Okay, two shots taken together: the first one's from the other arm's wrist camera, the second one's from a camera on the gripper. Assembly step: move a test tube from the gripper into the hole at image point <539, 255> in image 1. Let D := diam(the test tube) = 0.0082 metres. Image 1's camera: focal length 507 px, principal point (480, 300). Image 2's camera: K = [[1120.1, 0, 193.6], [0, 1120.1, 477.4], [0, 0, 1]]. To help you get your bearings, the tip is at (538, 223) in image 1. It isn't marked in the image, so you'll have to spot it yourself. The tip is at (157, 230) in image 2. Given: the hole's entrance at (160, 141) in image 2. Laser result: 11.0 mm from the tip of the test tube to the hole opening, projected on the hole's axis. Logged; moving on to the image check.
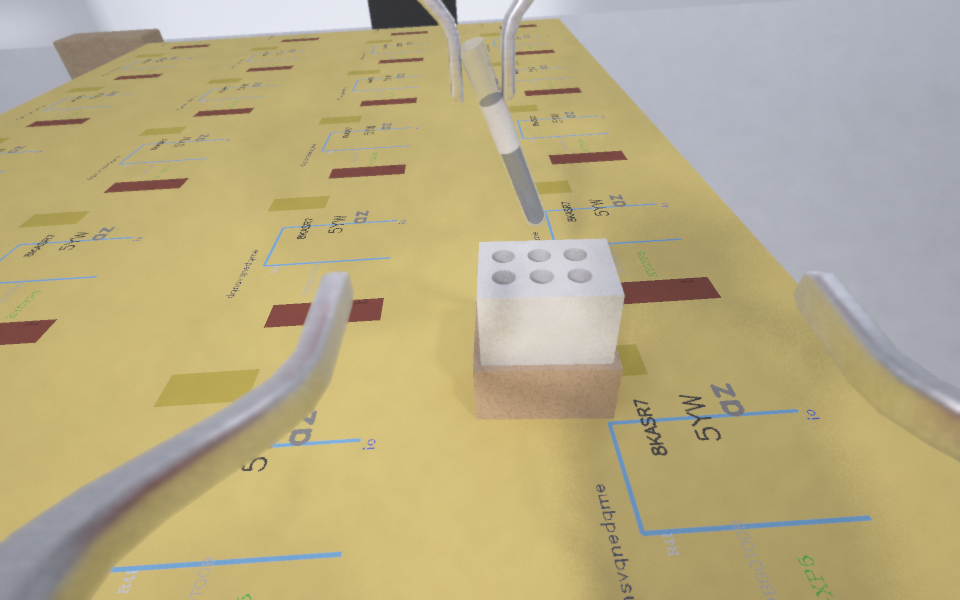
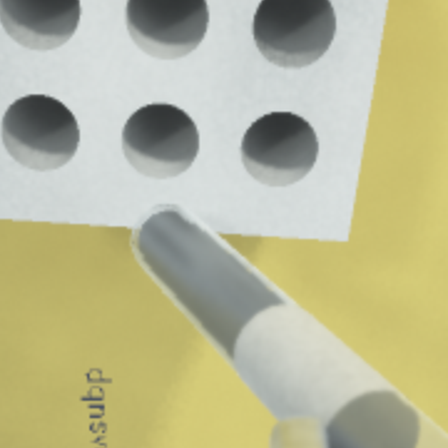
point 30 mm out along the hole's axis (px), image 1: (541, 185)
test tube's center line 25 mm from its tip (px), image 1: (518, 172)
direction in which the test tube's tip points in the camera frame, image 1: [0.36, 0.63, 0.69]
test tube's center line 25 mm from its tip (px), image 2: (233, 306)
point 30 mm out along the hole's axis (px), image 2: (153, 256)
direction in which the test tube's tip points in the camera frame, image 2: [-0.32, -0.47, 0.82]
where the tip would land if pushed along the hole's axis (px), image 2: (159, 191)
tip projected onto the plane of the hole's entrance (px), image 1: (537, 247)
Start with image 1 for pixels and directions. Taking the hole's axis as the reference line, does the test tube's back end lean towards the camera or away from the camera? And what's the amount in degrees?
11° towards
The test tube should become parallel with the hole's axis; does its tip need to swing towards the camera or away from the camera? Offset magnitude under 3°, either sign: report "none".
towards
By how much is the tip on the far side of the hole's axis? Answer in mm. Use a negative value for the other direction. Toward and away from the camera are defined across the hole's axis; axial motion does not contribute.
6.1
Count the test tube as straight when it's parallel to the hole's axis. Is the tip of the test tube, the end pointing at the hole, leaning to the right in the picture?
Yes
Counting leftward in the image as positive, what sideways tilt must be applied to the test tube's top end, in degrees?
-17°
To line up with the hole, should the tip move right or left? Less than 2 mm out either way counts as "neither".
neither
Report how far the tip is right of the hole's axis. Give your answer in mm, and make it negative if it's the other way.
-0.7
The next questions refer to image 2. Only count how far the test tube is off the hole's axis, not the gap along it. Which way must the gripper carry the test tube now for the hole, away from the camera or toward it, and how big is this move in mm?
Toward the camera, 6.2 mm.
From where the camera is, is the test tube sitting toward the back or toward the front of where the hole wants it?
back
